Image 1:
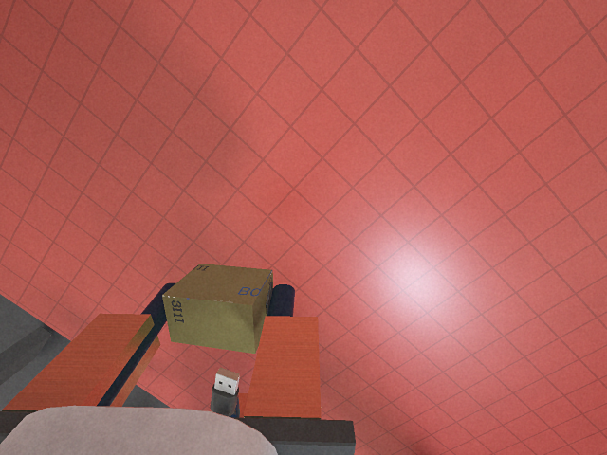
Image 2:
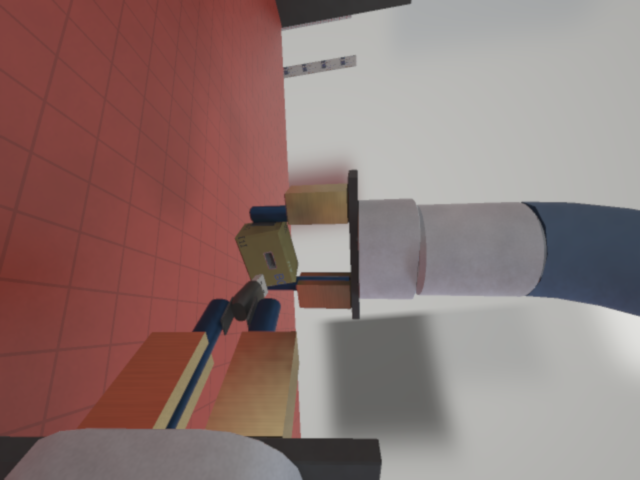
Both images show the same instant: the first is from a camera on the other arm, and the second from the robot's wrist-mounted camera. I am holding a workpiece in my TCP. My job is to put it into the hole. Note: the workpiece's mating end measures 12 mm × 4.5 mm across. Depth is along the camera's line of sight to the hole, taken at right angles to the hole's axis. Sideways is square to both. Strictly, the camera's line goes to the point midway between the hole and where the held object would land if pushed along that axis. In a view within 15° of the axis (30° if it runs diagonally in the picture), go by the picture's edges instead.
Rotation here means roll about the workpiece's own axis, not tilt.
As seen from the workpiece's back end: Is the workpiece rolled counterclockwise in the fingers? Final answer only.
yes
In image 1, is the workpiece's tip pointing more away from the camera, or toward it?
toward
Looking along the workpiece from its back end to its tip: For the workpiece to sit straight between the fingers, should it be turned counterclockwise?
no
